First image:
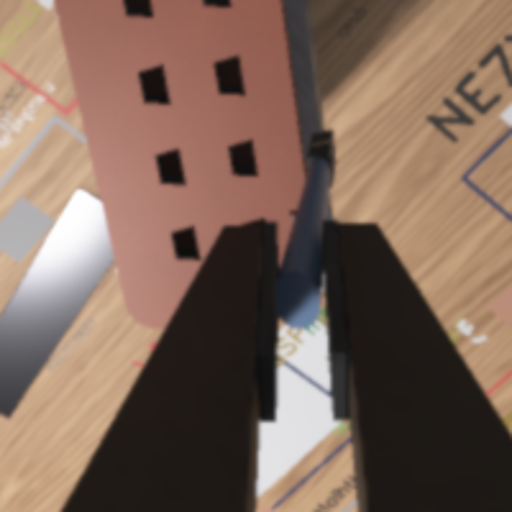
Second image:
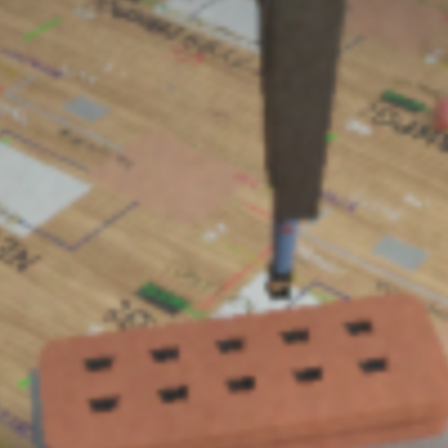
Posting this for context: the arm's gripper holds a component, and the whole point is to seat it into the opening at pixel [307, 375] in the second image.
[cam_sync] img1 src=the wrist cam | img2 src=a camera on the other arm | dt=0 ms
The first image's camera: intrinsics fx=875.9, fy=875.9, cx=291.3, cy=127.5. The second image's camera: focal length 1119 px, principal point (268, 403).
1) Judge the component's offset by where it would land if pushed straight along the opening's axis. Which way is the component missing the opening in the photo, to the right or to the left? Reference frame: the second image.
It's missing it to the left.
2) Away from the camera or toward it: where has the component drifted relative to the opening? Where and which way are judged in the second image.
Away from it
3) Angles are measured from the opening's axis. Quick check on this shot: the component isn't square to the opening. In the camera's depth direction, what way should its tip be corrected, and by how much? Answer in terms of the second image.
Toward the camera, 6.1°
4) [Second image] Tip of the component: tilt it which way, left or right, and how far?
3.0° to the right
